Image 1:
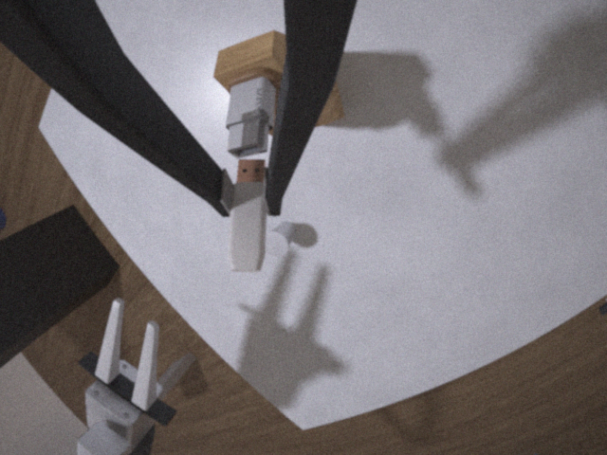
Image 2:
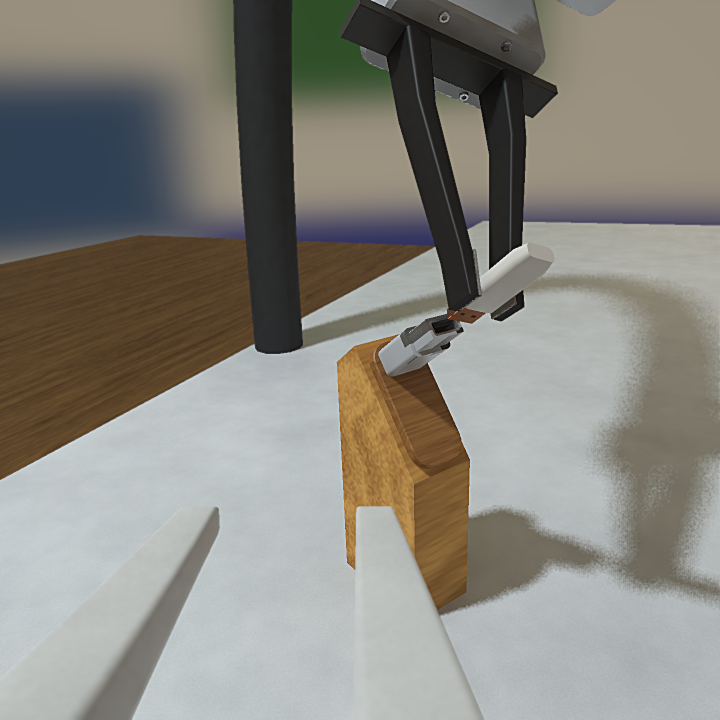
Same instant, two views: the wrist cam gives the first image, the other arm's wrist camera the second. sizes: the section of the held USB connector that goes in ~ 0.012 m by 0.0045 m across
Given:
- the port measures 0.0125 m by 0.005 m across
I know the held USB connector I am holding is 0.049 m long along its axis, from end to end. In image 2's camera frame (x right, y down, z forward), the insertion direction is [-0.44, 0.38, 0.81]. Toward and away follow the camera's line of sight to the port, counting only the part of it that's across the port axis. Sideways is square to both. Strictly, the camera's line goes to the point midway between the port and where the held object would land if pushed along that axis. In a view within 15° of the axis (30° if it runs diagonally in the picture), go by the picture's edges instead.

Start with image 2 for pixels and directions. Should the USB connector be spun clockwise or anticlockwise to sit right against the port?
anticlockwise
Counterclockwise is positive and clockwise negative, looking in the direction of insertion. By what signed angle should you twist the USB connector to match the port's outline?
+23°
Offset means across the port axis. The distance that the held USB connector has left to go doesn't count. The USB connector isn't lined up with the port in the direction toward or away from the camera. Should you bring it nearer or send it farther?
Nearer
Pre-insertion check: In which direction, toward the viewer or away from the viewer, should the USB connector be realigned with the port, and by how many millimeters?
Toward the viewer, 3.4 mm
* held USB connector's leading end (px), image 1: [252, 161]
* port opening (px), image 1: [247, 151]
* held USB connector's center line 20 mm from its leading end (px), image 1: [249, 202]
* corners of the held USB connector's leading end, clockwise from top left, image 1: [238, 159], [265, 158], [266, 163], [239, 163]
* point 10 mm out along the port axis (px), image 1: [245, 170]
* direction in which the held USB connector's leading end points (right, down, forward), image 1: [0.01, -0.96, 0.30]
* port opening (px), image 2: [444, 325]
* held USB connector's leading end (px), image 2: [459, 316]
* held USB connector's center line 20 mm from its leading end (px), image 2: [489, 293]
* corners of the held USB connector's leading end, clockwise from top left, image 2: [446, 309], [470, 314], [472, 324], [447, 319]
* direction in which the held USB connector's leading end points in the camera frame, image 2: [-0.44, 0.39, 0.81]
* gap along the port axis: 0.62 cm
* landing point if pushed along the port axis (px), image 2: [450, 323]
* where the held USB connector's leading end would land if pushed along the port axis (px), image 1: [253, 149]
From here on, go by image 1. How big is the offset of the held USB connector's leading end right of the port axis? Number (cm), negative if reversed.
0.27
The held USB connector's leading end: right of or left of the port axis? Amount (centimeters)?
0.27 cm right
